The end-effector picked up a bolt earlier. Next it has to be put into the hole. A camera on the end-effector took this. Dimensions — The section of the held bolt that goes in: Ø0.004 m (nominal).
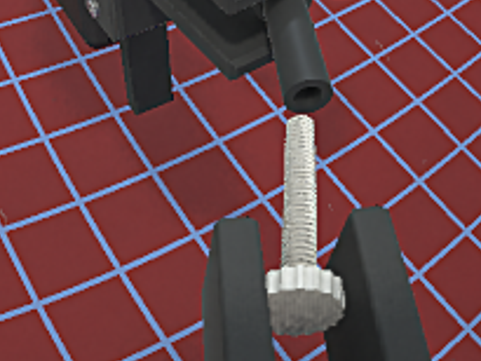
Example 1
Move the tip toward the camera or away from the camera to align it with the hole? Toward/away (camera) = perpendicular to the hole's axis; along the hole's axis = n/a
Toward

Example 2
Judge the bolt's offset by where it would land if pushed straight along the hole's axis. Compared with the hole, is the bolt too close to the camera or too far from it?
Too far

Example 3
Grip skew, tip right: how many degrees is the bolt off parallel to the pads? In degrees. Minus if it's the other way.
11

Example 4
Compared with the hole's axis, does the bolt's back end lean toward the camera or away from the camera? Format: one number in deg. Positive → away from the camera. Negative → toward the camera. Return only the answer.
-12

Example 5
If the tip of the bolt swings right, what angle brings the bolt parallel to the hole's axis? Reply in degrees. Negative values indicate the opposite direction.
-7

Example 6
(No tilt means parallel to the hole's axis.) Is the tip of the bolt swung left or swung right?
It's swung right.
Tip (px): [300, 125]
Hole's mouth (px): [308, 96]
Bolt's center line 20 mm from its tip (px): [299, 231]
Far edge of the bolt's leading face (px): [302, 135]
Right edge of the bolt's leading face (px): [313, 122]
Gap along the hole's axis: 3.1 mm
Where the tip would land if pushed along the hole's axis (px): [296, 109]
